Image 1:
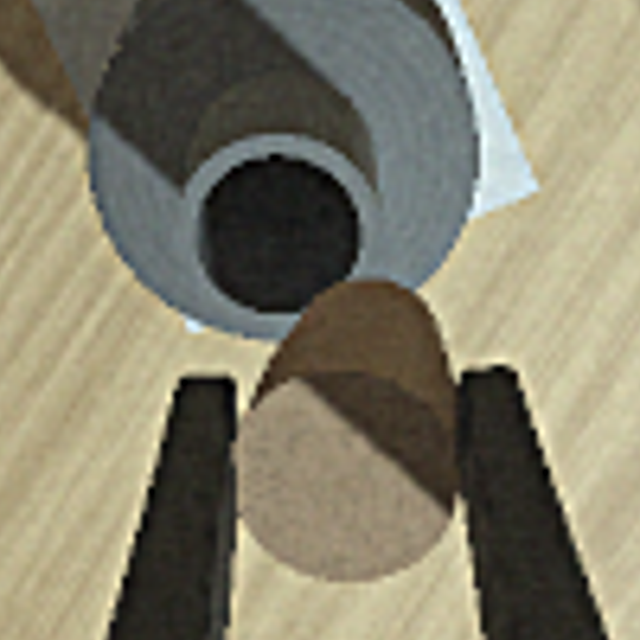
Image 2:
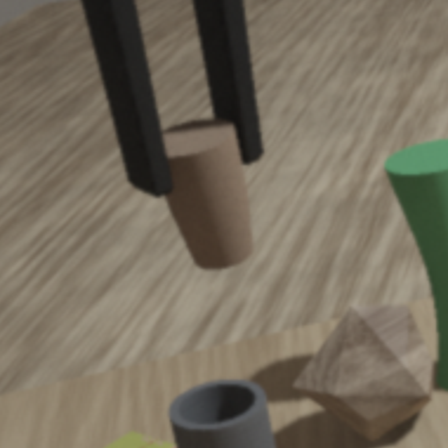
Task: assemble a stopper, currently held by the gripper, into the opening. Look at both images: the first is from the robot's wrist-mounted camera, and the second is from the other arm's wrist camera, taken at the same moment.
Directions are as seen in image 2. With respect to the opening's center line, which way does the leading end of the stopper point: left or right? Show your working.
Leading end at (223, 254)
30 mm back along its center line: (193, 144)
If it were straight, that would be at (201, 139)
The difference has a component of 9.2 px left
At about 4.31 px/mm, that's 9.2 / 4.31 = 2.1 mm
Its rear end leans asin(2.1 / 30) = 4° that way, so its leading end points right
Final answer: right
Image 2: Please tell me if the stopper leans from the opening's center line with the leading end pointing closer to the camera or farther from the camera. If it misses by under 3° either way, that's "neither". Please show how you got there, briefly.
If it were straight, the stopper would be seen about 67° from end-on
It's seen about 63° from end-on
Its rear end leans 67 - 63 = 4° closer to the camera, so its leading end points farther from the camera
Final answer: farther
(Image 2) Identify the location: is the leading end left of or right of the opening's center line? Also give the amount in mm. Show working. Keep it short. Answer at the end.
Leading end at (223, 254), opening at (217, 403)
Gap along the axis ≈ 38.4 mm
Pushed straight in, it lands at (249, 388)
Its miss has a component of 35.2 px right
Scale that way ≈ 3.92 px/mm
Offset = 35.2 / 3.92 = 9.0 mm
Final answer: 9.0 mm right
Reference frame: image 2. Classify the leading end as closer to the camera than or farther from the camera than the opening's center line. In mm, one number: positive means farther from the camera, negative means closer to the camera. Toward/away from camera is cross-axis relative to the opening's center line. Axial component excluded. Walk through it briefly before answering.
Image 2: leading end at (223, 254), opening at (217, 403)
Image 1: leading end at (369, 346), opening at (278, 235)
Let g be the gap along the axis, d the offset away from image 2's camera, and s the offset to the right in image 2
s ≈ 9.0 mm
In image 2 it looks 35.7 mm out along the axis: 0.87 g + 0.49 d - 0.01 s = 35.7
In image 1 it looks 10.6 mm out along the axis: 0.3 g - 0.88 d + 0.38 s = 10.6
Solving: g = 38.4 mm, d = 4.9 mm
Final answer: +4.9
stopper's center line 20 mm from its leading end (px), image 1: (354, 424)
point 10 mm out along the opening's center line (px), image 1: (276, 261)
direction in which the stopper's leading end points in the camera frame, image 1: [0.09, -0.27, 0.96]
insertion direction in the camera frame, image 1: [0.00, -0.25, 0.97]
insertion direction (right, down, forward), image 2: [0.08, 0.87, 0.48]
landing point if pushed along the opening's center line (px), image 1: (362, 234)
